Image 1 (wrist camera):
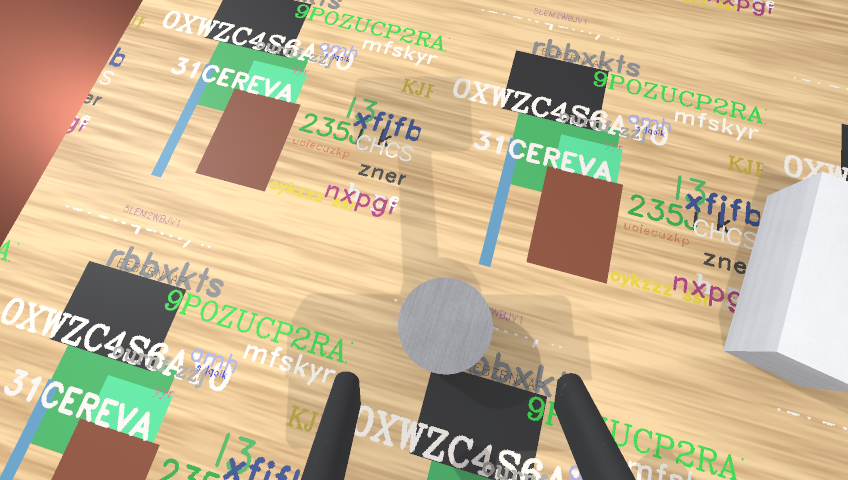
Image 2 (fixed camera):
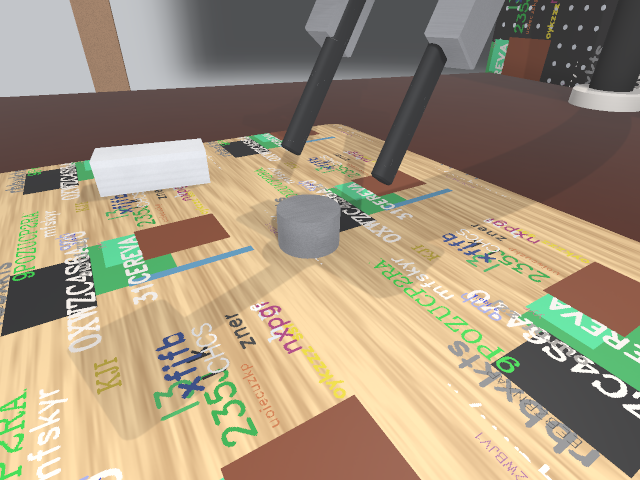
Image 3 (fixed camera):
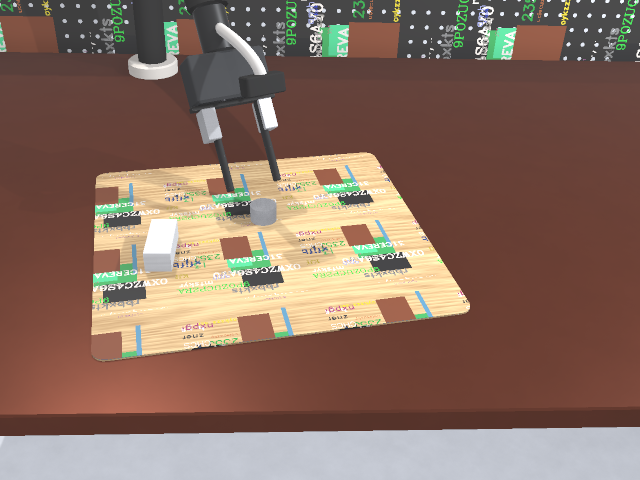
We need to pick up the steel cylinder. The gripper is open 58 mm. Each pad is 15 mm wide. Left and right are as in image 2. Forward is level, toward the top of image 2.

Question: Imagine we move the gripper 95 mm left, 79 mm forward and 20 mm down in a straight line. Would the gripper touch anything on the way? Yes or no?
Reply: Yes
